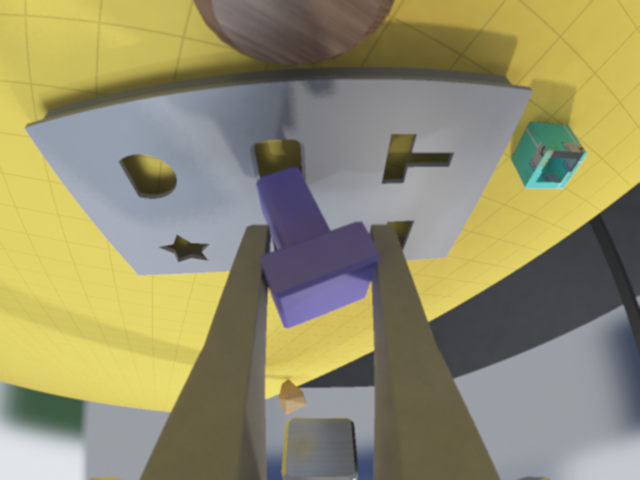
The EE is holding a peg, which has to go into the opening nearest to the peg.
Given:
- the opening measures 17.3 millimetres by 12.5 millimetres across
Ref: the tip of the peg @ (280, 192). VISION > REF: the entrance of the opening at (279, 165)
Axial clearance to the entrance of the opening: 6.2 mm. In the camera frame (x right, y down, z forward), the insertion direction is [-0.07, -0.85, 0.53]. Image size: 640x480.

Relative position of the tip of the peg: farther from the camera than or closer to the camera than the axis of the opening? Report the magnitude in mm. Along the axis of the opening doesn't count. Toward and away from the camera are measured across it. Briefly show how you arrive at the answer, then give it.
Tip at (280, 192), opening at (279, 165)
Gap along the axis ≈ 6.2 mm
Pushed straight in, it lands at (279, 175)
Its miss has a component of 10.2 px farther from the camera
Scale that way ≈ 2.43 px/mm
Offset = 10.2 / 2.43 = 4.2 mm
=> farther, 4.2 mm
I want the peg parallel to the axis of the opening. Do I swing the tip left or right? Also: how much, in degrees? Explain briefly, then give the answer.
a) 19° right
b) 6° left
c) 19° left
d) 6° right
Tip at (280, 192)
30 mm back along its center line: (323, 286)
If it were straight, that would be at (281, 293)
The difference has a component of 42.0 px right
At about 4.3 px/mm, that's 42.0 / 4.3 = 9.8 mm
Its back end leans asin(9.8 / 30) = 19° that way, so its tip points left
=> a
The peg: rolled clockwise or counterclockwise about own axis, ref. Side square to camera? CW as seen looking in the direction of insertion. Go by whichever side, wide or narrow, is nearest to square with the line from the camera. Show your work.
Across its tip, its midline runs from (259, 199) to (300, 185)
Square to the camera, that would run from (260, 201) to (300, 183)
So it's rolled about 10° clockwise
=> clockwise
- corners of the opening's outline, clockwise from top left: (252, 144), (300, 140), (302, 184), (260, 187)
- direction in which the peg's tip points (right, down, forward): [-0.39, -0.80, 0.46]
